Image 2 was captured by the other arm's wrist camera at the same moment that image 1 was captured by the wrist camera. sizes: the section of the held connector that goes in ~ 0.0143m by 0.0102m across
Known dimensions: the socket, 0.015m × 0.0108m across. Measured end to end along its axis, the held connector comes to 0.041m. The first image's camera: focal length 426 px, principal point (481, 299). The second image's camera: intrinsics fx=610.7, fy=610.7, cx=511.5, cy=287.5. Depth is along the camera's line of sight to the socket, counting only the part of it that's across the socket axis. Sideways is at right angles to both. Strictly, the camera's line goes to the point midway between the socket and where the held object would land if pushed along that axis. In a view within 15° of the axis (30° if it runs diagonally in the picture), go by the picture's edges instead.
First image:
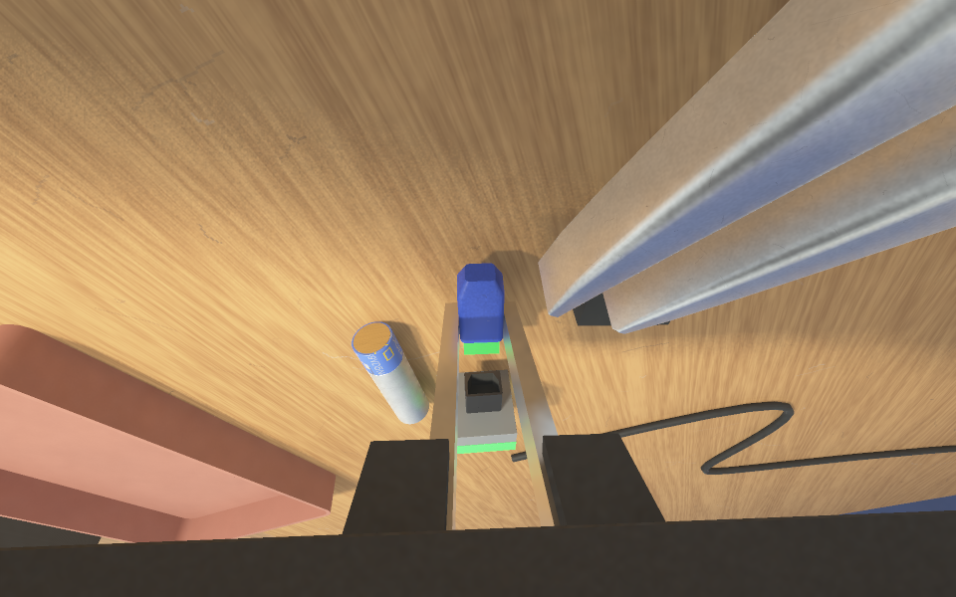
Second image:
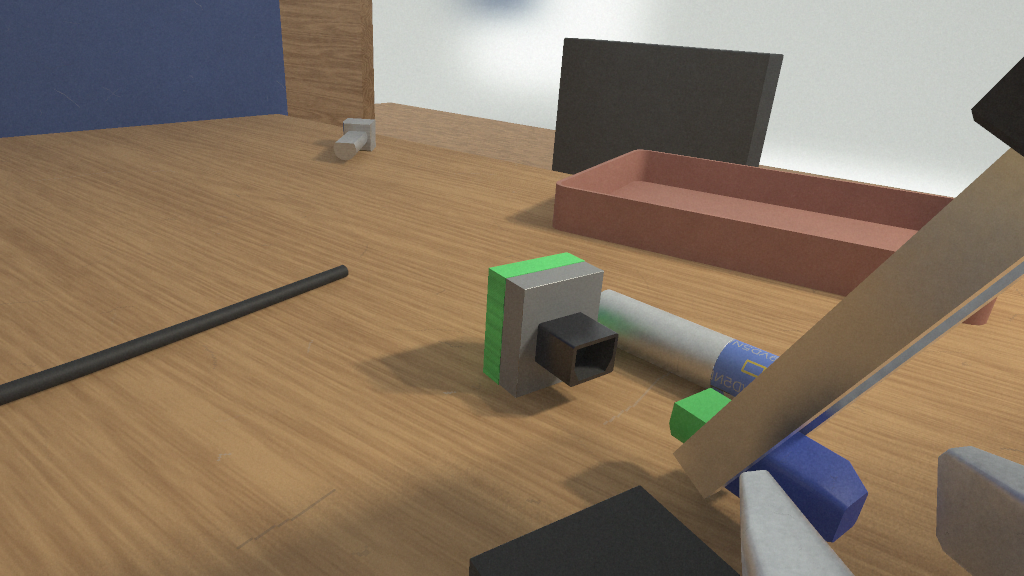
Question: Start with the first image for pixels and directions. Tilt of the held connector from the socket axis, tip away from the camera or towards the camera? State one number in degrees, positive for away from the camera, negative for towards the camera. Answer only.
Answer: -1

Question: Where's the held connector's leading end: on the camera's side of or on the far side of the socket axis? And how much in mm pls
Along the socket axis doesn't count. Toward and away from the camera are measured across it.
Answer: 1.4 mm to the camera's side

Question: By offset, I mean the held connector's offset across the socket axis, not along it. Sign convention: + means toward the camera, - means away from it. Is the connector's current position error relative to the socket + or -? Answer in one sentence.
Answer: The error is +.

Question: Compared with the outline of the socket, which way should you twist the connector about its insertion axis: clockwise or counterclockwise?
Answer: Twist it counterclockwise.

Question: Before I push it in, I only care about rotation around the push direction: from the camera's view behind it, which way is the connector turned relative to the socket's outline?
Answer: Clockwise

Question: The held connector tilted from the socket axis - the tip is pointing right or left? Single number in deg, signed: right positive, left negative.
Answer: +1

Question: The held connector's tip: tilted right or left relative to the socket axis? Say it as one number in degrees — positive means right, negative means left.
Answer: +1
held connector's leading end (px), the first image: (481, 344)
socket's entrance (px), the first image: (483, 383)
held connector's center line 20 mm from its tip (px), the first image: (480, 312)
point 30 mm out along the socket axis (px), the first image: (484, 345)
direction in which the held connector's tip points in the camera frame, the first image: [0.01, 0.70, 0.72]
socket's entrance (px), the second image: (594, 359)
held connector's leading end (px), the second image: (687, 411)
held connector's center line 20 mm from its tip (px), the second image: (758, 457)
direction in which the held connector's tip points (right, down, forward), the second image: [-0.60, -0.38, 0.71]
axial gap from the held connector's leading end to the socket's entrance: 32.4 mm
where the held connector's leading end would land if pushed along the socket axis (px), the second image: (598, 355)
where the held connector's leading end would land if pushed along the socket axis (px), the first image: (480, 385)
